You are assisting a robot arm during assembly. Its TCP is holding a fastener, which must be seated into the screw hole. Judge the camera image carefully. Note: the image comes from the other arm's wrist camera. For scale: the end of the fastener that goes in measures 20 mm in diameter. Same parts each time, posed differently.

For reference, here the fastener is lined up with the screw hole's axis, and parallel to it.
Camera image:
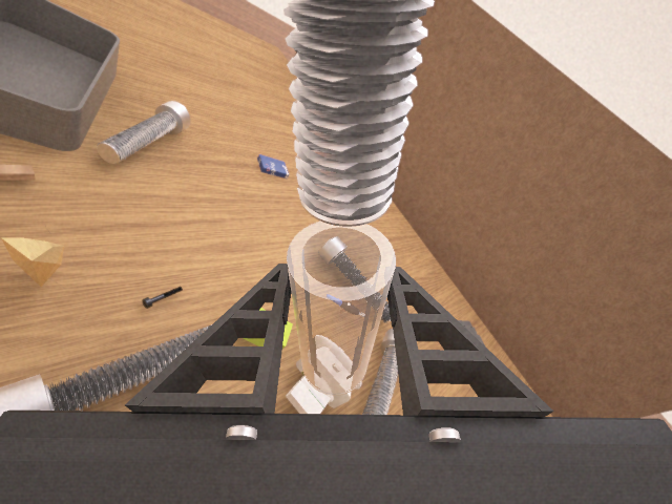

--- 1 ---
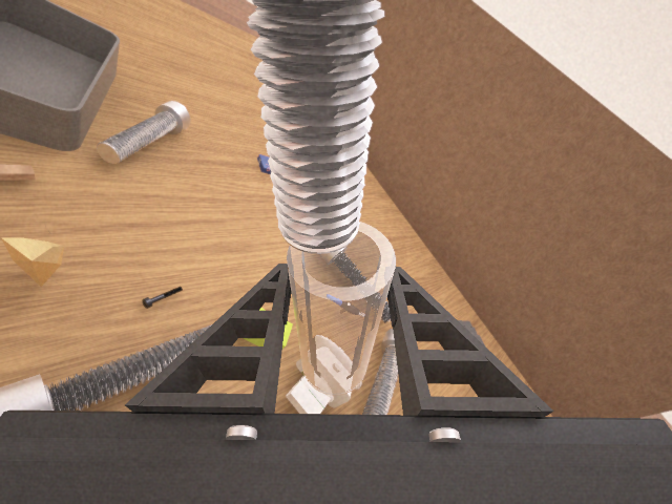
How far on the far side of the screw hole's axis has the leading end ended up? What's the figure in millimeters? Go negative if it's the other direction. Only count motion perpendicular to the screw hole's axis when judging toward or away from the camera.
+3.0
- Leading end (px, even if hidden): (319, 226)
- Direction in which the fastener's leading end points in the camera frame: [-0.03, 0.67, 0.74]
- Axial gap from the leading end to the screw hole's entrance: 7.1 mm

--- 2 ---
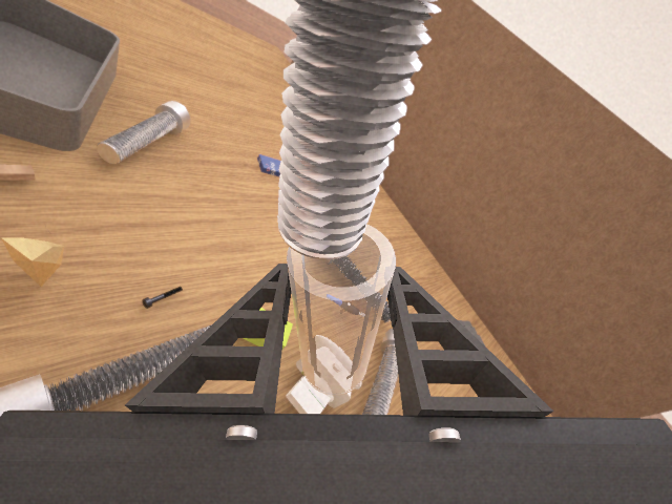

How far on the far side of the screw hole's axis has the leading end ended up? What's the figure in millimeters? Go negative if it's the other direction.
-1.4
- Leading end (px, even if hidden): (320, 229)
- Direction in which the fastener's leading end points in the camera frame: [-0.17, 0.67, 0.73]
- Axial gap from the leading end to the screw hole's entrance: 10.3 mm

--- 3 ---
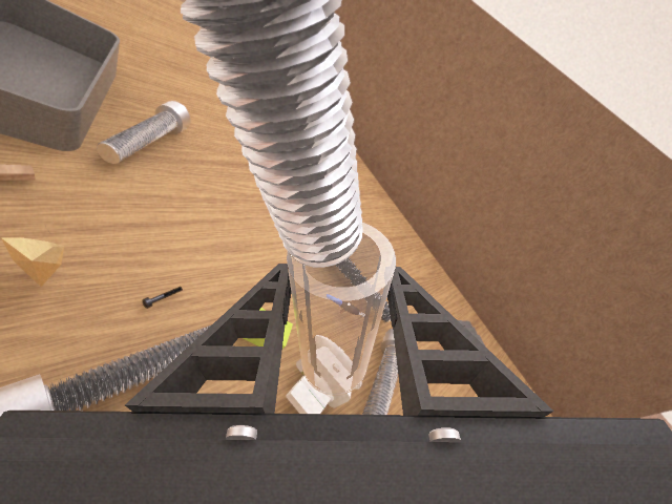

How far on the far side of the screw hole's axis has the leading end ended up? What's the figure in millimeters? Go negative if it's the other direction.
+1.3
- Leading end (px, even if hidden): (323, 236)
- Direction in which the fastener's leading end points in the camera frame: [0.13, 0.58, 0.80]
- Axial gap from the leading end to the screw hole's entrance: 5.3 mm

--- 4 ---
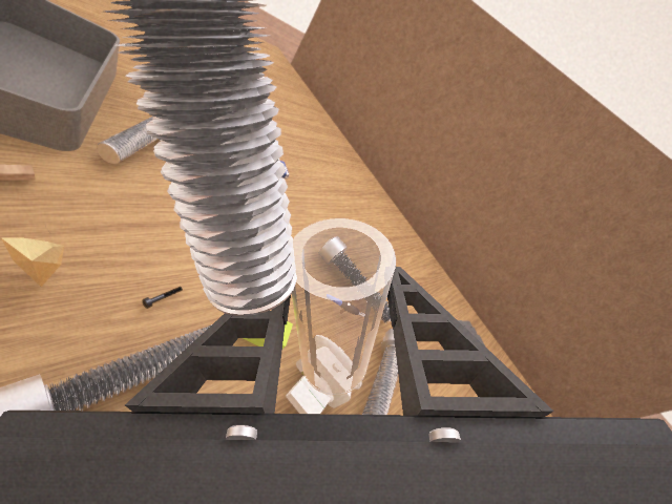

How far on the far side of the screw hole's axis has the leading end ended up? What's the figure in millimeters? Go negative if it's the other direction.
-8.5
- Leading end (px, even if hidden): (253, 284)
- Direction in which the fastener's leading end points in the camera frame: [0.00, 0.80, 0.60]
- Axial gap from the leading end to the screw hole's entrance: 2.5 mm

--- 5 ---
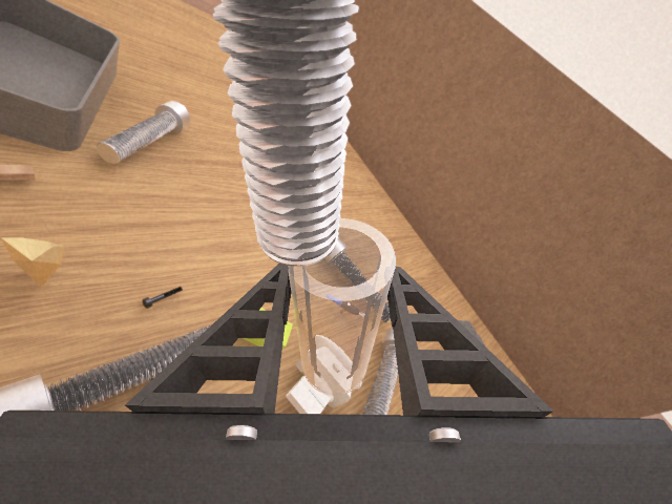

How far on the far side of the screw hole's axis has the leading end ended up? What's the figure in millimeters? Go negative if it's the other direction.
+1.6
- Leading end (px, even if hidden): (298, 237)
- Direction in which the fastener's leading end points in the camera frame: [-0.06, 0.66, 0.75]
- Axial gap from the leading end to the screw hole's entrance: 4.9 mm
